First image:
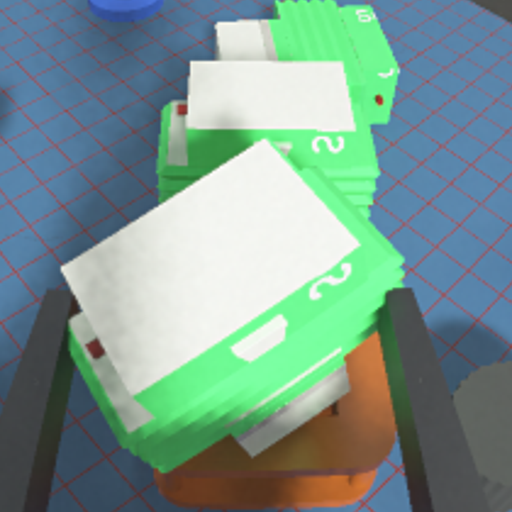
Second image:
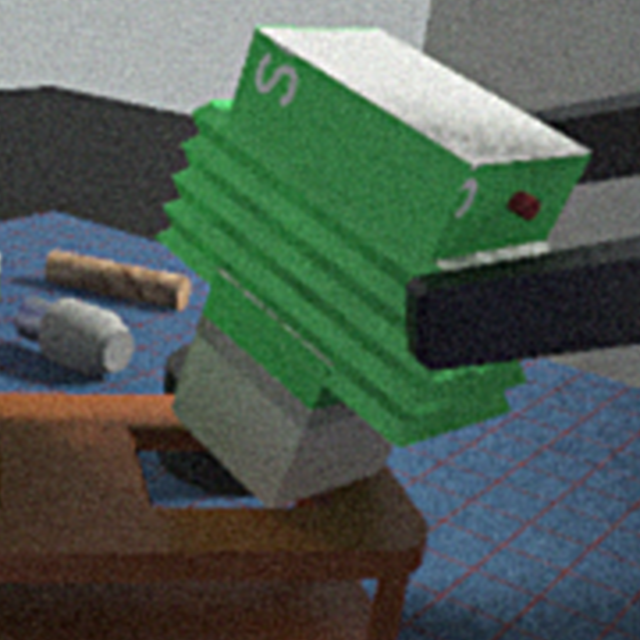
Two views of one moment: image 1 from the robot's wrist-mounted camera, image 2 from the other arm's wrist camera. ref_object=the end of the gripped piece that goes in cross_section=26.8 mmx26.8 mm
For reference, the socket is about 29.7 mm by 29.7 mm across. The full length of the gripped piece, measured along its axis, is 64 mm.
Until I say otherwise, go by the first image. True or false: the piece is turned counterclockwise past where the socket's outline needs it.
True
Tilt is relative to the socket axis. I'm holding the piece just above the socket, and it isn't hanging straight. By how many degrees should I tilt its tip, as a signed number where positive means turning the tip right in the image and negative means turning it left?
-11.4°
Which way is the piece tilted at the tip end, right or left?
Right
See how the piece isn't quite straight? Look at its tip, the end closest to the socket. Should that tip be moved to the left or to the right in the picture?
Left
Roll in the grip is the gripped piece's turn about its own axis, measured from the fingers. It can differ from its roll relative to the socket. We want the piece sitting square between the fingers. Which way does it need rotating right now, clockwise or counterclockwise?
It needs rotating clockwise, by 31.9°.
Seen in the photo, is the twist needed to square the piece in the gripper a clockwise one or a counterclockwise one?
It's a clockwise twist.
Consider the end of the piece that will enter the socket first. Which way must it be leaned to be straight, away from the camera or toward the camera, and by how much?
Toward the camera, 10.7°
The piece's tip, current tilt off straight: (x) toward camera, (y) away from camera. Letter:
y
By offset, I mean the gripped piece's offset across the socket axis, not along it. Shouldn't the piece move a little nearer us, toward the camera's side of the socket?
No
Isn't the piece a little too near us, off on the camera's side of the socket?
Yes
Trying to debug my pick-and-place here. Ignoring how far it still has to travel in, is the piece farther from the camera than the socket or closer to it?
Closer
